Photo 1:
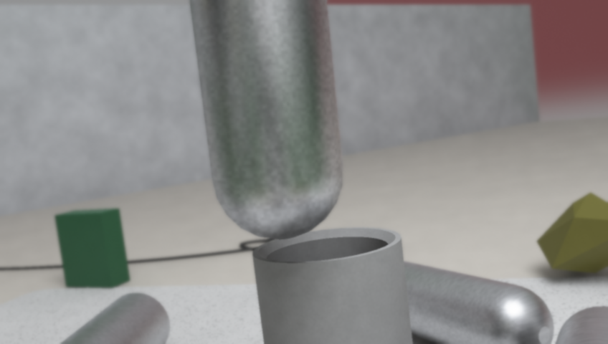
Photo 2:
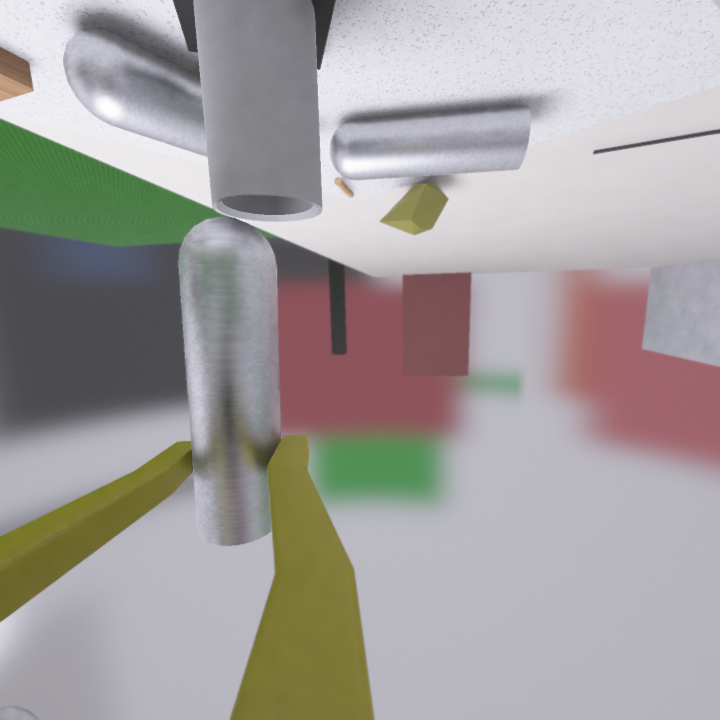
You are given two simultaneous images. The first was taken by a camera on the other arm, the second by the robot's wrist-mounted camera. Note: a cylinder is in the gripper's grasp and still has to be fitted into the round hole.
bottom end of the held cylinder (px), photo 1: (285, 236)
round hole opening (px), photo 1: (326, 243)
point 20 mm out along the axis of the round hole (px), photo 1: (317, 168)
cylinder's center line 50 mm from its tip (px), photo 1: (261, 21)
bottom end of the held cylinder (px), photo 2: (227, 218)
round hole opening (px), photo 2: (269, 210)
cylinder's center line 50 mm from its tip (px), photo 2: (234, 367)
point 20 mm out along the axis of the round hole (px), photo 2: (272, 265)
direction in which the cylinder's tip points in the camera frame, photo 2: [0.02, -0.99, -0.17]
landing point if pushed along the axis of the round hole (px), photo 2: (225, 198)
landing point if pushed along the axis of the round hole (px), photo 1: (288, 261)

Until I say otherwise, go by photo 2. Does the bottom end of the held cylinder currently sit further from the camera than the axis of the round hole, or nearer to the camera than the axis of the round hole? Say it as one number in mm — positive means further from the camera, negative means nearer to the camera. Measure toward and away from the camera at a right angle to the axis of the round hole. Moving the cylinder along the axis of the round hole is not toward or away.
-11.8

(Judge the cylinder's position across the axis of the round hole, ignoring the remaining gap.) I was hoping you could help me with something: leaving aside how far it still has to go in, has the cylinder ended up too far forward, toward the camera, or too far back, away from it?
forward

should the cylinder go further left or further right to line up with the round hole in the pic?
further right

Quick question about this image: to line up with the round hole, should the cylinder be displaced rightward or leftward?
It should be displaced rightward.

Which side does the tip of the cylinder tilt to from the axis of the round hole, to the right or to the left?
right
